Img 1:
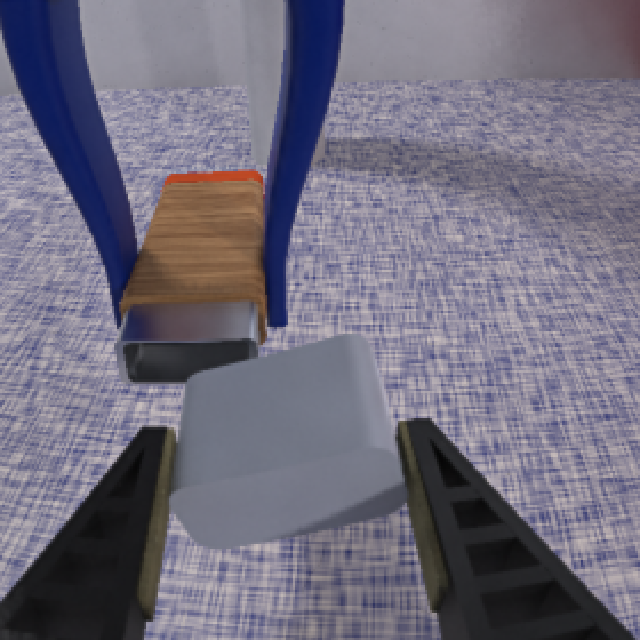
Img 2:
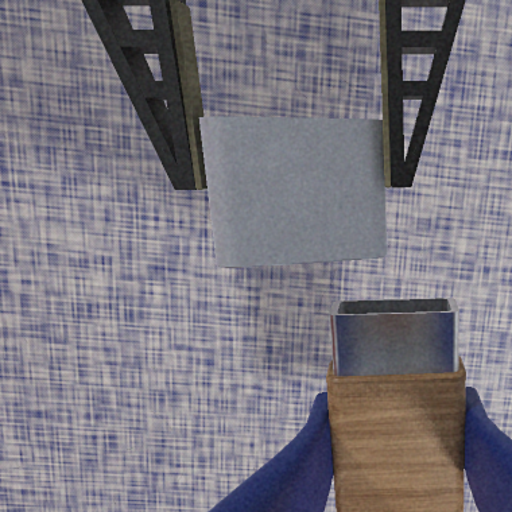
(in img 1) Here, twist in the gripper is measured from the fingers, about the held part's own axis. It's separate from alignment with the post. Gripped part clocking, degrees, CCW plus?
+17.1°
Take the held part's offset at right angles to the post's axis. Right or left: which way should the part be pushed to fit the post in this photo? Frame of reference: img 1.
It should be pushed to the left.
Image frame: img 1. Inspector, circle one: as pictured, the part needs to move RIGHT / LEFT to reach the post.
Left
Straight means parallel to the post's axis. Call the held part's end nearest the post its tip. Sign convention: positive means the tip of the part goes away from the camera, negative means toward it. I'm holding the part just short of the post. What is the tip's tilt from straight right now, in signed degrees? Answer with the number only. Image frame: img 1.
-2.8
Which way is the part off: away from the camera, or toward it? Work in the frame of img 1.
toward
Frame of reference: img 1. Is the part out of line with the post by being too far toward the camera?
Yes
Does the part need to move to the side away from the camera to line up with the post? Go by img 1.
Yes
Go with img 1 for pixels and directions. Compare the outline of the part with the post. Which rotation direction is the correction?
Clockwise
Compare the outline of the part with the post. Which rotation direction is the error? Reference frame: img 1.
Counterclockwise
